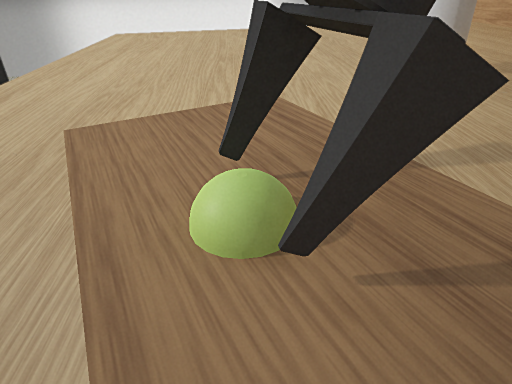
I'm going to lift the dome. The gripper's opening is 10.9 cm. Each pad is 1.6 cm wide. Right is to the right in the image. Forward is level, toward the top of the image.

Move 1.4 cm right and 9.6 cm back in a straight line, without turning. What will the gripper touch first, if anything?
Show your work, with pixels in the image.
Path of the gripper's tip: (253, 194) to (291, 333)
Height above the table: 1.8 cm to 1.8 cm
After 2.8 cm, a finger hits the dome at (240, 178).
Answer: The dome
